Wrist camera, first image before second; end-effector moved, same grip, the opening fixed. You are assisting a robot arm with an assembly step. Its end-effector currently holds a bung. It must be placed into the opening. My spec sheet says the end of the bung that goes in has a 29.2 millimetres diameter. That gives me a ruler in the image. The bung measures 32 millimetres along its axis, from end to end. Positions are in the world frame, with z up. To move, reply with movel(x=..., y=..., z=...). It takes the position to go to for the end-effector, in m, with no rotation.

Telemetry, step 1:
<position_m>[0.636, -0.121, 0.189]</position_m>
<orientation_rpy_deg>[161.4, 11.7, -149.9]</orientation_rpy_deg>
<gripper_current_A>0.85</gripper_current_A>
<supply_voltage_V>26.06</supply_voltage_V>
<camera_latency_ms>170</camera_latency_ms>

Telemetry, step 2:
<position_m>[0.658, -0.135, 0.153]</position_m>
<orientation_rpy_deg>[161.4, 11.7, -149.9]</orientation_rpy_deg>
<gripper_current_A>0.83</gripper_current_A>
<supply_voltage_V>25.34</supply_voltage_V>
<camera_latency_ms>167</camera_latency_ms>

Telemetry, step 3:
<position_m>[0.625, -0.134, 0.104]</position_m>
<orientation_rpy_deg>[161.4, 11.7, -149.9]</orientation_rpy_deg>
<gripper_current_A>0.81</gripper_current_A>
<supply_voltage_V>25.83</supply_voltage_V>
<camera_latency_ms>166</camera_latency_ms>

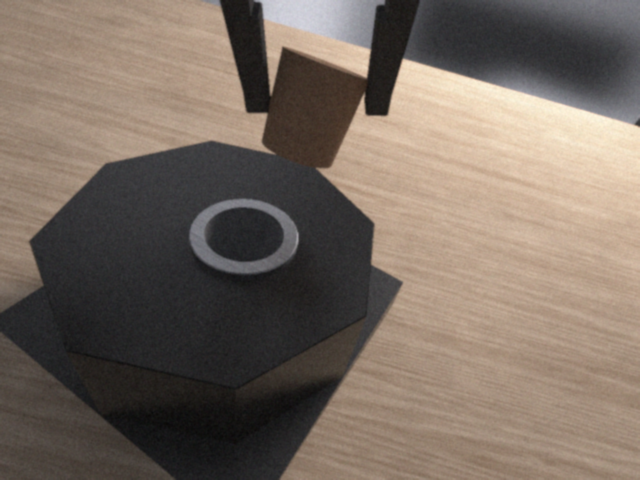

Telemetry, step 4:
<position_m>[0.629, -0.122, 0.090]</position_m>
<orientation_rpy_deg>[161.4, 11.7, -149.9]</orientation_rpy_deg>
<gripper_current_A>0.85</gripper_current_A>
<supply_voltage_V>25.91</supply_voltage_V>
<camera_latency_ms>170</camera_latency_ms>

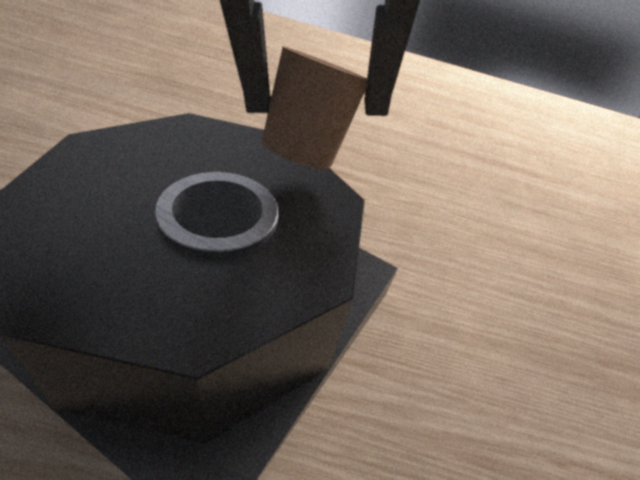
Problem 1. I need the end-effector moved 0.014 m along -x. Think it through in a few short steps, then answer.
Now at [0.629, -0.122, 0.090]
Move by [-0.014, 0.000, 0.000]
x: 0.629 - 0.014 = 0.615
y: -0.122 + 0.000 = -0.122
z: 0.090 + 0.000 = 0.090
So: movel(x=0.615, y=-0.122, z=0.090)
